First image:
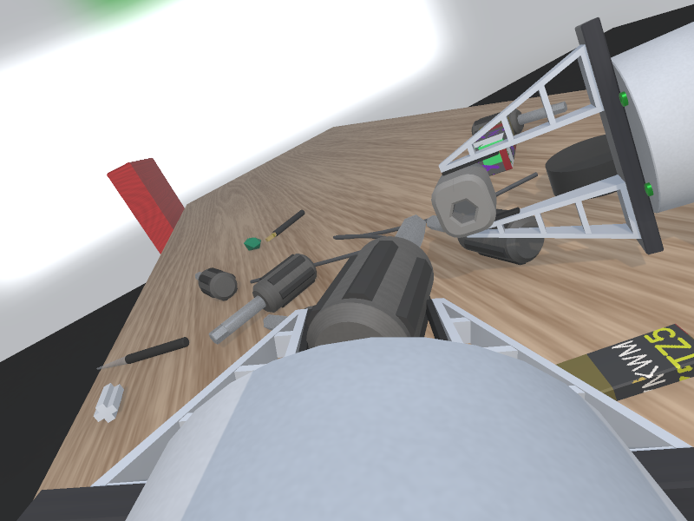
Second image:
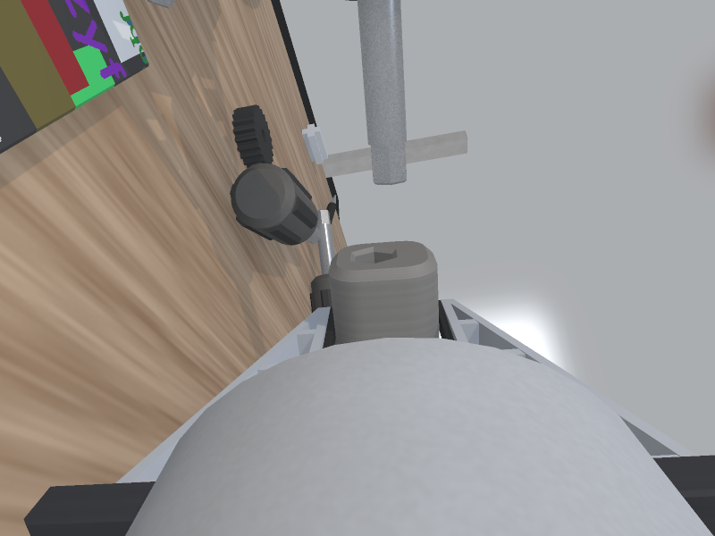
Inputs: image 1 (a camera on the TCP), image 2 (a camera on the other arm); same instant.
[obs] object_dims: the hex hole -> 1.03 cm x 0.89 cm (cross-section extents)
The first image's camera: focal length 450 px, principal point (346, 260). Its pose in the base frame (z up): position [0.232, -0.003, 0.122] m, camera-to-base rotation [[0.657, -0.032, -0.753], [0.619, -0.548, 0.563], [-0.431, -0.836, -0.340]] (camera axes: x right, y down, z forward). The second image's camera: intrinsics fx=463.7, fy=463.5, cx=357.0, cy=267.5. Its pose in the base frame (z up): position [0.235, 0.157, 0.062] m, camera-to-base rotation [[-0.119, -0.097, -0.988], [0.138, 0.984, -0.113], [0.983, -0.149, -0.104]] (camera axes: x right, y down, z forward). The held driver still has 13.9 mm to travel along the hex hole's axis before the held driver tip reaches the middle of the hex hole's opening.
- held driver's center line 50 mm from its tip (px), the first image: (390, 279)
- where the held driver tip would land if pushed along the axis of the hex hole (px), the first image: (420, 214)
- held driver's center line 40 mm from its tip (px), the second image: (379, 8)
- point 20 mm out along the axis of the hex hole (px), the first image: (459, 229)
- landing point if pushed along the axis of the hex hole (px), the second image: (392, 233)
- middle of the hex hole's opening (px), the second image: (373, 254)
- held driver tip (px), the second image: (389, 181)
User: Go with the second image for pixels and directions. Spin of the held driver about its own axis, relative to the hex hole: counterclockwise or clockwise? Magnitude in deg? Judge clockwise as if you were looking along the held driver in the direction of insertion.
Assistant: counterclockwise, 1°
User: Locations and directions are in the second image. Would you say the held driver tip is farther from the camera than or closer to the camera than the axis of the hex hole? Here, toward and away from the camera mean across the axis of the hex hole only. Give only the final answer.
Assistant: farther
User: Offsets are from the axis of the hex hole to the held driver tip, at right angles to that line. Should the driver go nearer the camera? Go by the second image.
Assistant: Yes
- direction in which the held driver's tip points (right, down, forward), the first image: [0.28, -0.39, 0.88]
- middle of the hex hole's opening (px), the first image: (463, 212)
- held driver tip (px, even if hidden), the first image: (414, 225)
